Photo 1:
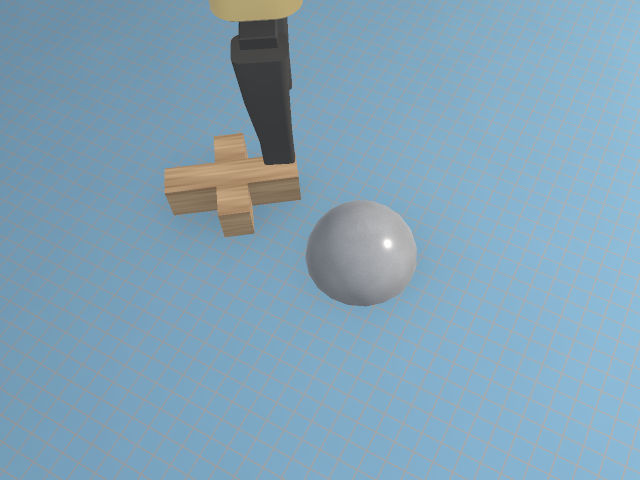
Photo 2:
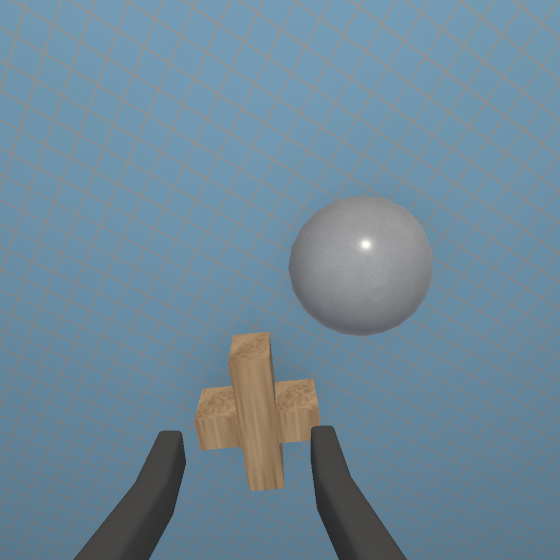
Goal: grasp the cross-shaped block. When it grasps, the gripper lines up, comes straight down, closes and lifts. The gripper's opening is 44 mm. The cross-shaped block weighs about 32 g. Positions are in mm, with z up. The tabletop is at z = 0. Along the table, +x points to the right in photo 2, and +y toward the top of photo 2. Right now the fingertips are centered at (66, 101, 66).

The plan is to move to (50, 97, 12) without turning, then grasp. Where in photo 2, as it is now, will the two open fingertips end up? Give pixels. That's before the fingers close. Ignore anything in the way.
(175, 368) and (266, 365)

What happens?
A finger hits the cross-shaped block on the way in.
